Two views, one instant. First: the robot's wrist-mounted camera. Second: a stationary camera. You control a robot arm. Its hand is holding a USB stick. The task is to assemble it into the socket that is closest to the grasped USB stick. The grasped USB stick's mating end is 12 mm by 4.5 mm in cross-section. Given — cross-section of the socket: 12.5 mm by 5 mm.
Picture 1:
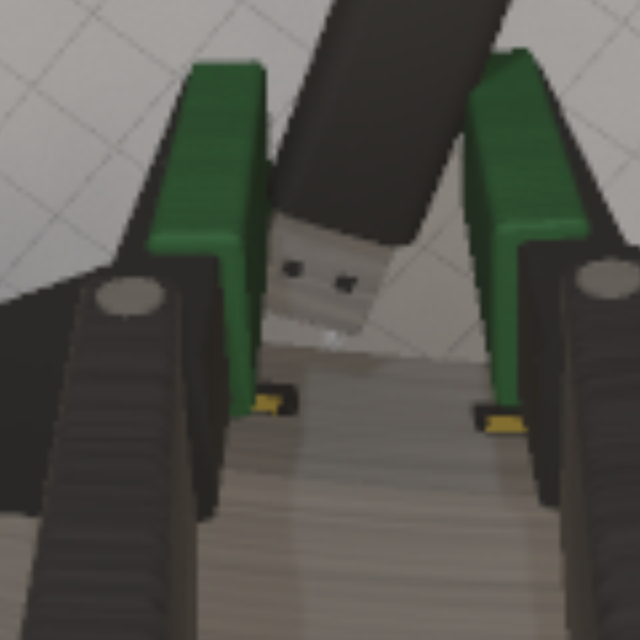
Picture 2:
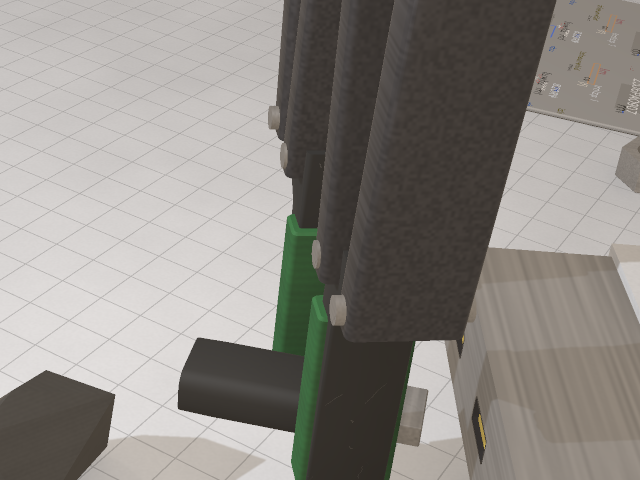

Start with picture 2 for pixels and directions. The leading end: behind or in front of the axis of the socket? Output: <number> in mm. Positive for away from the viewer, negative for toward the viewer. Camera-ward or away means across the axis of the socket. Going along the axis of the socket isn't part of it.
+6.2
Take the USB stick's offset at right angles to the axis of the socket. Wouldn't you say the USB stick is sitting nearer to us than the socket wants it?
No
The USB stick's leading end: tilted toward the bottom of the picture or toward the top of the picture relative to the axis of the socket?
Down
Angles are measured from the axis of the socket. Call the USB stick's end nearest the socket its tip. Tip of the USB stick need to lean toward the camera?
No
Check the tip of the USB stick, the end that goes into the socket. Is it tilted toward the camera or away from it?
Toward the camera
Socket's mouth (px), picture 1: (231, 393)
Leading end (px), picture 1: (300, 311)
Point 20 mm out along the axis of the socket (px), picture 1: (252, 224)
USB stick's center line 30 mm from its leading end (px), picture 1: (402, 50)
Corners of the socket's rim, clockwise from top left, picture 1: (170, 372), (294, 387), (293, 414), (165, 399)
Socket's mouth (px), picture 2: (478, 429)
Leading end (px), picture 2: (423, 417)
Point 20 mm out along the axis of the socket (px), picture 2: (369, 422)
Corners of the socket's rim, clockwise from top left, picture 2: (476, 397), (486, 442), (481, 463), (472, 417)
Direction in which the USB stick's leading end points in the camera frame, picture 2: [0.98, 0.17, -0.11]
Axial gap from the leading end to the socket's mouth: 9.1 mm
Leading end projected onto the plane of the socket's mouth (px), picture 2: (472, 421)
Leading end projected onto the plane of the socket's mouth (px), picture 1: (290, 385)
